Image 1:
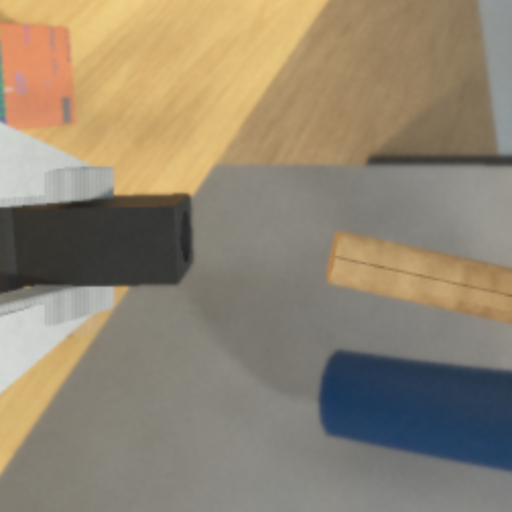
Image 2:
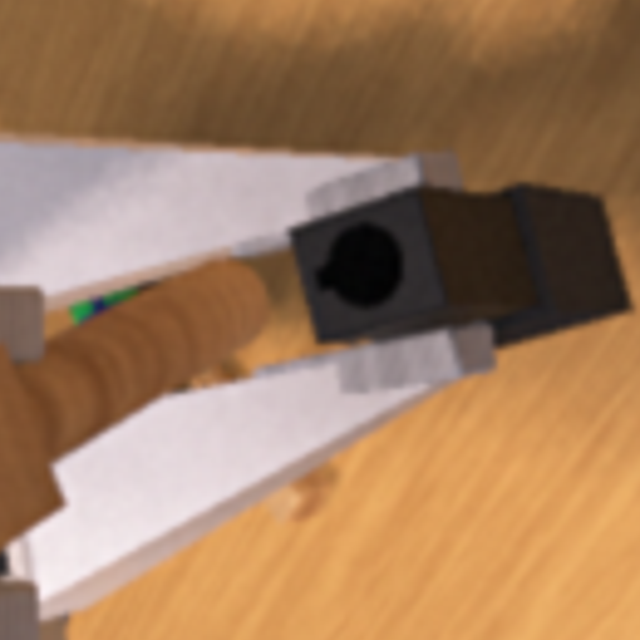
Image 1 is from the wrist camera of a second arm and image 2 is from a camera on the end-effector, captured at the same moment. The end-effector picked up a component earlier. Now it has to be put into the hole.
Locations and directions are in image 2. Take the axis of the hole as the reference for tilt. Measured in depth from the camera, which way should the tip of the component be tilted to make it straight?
Toward the camera
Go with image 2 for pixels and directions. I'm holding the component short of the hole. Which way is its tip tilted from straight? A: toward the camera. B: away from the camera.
B
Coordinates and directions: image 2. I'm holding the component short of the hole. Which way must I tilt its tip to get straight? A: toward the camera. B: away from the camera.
A
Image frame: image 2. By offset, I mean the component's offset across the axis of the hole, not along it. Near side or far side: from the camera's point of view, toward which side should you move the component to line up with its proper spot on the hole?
Near side
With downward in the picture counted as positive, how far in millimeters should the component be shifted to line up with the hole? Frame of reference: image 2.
-4 mm
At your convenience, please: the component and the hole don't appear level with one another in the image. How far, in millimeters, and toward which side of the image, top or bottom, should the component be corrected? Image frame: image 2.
Toward the top, 4 mm
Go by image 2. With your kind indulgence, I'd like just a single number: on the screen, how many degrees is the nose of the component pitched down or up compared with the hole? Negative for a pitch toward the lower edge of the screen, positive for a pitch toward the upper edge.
+13°
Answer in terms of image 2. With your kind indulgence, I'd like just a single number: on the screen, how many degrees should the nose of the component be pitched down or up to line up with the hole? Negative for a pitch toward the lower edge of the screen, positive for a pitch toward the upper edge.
-13°
